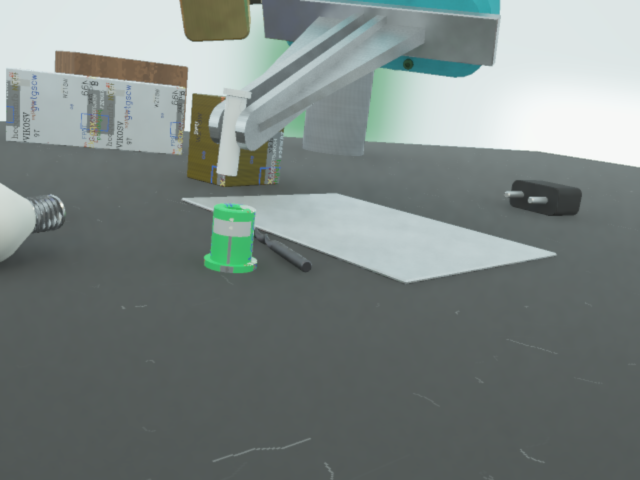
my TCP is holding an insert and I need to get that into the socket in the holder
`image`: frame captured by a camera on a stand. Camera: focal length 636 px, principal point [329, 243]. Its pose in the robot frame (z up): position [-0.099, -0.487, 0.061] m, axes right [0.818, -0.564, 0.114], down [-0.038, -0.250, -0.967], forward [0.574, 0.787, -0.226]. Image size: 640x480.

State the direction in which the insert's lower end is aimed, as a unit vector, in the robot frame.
[-0.05, 0.01, -1.00]

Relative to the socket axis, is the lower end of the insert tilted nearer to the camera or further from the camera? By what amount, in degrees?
Nearer, 1°

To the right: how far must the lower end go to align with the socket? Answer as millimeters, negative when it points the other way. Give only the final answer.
3.7

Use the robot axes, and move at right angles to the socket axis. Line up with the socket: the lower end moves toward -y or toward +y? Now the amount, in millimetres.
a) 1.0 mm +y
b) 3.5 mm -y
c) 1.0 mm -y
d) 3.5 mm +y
d

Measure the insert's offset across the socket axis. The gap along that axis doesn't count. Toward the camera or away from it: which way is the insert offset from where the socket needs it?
Toward

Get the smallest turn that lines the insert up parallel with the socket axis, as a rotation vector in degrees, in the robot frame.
[0, -3, 0]

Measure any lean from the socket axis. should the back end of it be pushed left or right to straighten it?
left

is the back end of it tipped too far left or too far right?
right

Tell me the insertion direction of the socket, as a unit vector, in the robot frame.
[0.00, 0.00, -1.00]
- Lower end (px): [226, 173]
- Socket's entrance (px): [235, 207]
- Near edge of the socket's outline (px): [235, 209]
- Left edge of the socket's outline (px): [224, 206]
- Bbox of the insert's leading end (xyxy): [216, 172, 236, 175]
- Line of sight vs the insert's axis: 83°
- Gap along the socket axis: 11.9 mm
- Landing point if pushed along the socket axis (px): [223, 209]
